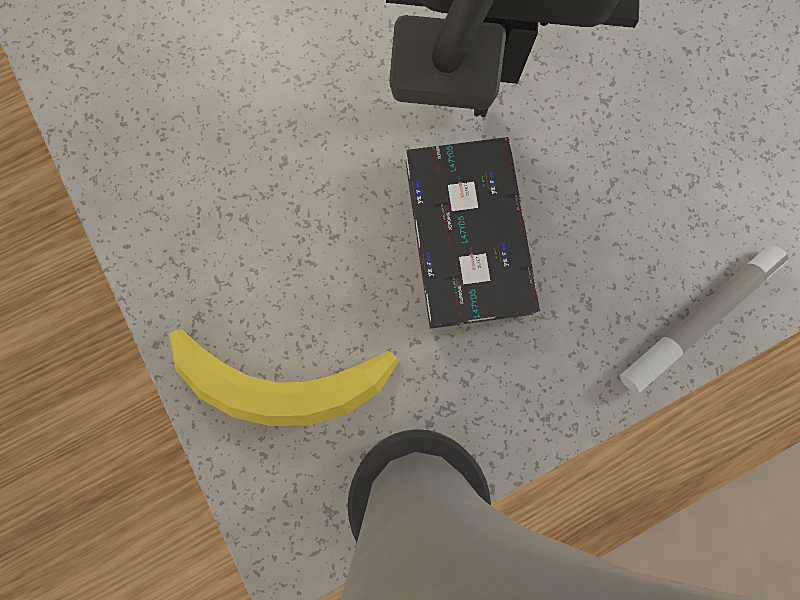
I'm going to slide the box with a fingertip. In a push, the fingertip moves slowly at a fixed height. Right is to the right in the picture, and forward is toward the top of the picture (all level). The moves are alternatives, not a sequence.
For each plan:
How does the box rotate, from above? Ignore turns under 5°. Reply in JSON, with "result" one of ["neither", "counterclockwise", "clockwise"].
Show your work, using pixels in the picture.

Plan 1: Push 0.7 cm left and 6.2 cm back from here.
Center of mass: (469, 233)
Path: (480, 104) to (473, 186)
The line of the push goes through the center of mass.
That leaves almost no lever to turn it.
Answer: {"result": "neither"}

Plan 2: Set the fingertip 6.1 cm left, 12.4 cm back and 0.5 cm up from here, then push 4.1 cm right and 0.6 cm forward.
Center of mass: (469, 233)
Path: (395, 272) to (456, 264)
Looking along the push, its line passes 2.2 cm right of the center of mass.
Pushing on the right turns it counterclockwise.
Answer: {"result": "counterclockwise"}

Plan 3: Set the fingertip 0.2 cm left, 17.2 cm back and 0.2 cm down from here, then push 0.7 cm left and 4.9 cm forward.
Center of mass: (469, 233)
Path: (484, 344) to (472, 272)
Looking along the push, its line passes 0.2 cm left of the center of mass.
That leaves almost no lever to turn it.
Answer: {"result": "neither"}
